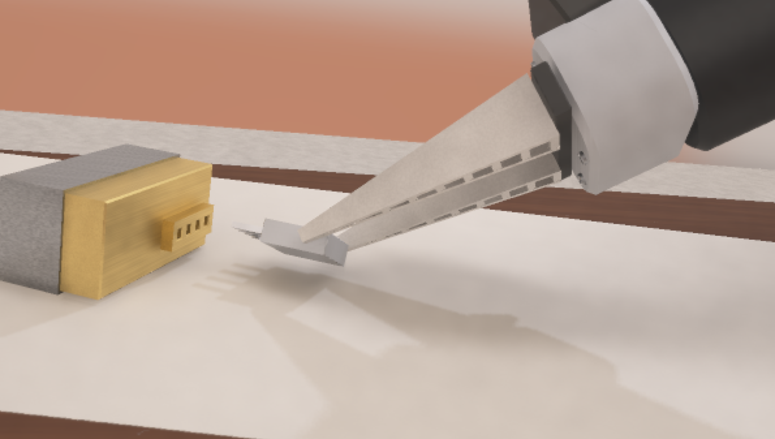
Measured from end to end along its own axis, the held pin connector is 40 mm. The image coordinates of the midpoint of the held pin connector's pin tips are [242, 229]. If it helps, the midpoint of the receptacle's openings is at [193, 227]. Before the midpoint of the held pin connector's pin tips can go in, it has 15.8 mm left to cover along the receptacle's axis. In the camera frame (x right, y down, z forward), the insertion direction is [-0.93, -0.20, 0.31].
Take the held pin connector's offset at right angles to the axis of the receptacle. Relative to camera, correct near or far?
Near

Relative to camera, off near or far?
Far

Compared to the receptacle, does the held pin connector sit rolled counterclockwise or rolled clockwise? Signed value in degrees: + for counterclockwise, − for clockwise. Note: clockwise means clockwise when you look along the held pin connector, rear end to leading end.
-22.3

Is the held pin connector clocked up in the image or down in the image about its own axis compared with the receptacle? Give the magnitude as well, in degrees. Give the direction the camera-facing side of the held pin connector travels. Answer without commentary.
up, 22.3°
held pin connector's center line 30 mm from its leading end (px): [313, 244]
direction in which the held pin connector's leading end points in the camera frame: [-0.93, -0.20, 0.31]
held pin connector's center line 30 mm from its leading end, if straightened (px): [313, 244]
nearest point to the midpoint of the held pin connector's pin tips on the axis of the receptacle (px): [230, 235]
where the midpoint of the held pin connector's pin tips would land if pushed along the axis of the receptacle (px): [206, 222]
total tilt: 0.0°
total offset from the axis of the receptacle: 12.3 mm
